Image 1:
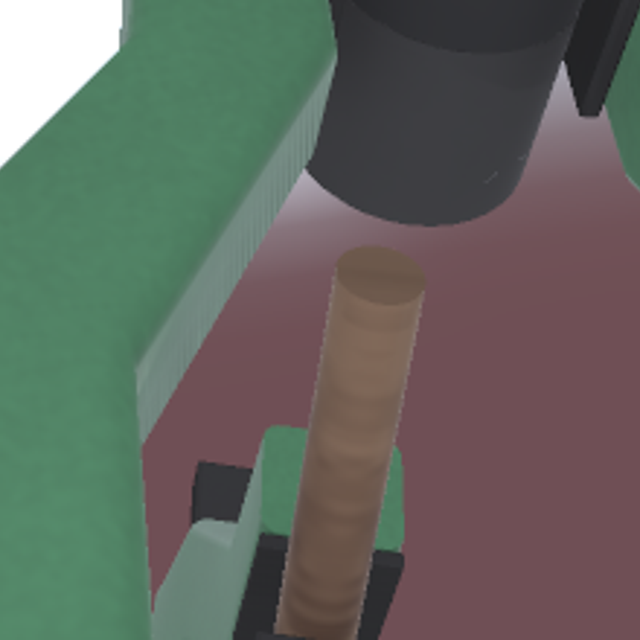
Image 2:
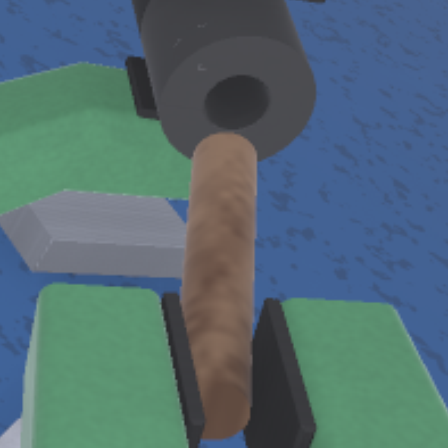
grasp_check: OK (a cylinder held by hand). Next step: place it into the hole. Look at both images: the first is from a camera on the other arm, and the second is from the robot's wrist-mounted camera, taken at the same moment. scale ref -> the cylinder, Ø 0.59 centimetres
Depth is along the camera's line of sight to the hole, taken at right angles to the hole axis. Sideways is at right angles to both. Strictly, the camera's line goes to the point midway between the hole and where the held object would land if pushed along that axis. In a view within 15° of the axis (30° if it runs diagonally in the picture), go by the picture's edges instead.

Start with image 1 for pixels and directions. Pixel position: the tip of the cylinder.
[380, 274]
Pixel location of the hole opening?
[404, 131]
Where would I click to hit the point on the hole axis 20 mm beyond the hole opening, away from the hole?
[348, 325]
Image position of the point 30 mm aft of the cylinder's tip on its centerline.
[321, 597]
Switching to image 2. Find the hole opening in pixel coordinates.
[237, 103]
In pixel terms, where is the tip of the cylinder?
[224, 160]
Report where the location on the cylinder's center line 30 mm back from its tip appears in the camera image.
[213, 359]
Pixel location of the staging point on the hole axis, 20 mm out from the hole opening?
[275, 227]
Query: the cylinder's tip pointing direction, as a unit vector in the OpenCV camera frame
[0.21, -0.60, 0.77]
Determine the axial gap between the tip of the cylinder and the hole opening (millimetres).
10 mm
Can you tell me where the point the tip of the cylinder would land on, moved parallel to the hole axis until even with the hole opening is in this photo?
[207, 98]
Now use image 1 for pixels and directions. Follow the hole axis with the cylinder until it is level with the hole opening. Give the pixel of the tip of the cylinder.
[411, 168]
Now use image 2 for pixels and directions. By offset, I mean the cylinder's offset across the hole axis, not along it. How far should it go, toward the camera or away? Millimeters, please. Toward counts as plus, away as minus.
-2 mm
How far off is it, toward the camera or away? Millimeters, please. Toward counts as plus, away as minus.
+2 mm
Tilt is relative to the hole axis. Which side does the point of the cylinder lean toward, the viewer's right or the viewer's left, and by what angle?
The viewer's right, 9.4°
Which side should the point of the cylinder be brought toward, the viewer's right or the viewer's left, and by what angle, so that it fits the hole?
The viewer's left, 9.4°
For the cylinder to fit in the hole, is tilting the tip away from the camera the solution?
No
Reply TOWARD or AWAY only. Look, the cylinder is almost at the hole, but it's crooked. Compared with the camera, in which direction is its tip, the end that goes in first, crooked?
AWAY
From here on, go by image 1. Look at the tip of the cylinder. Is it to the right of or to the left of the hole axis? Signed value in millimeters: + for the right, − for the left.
1
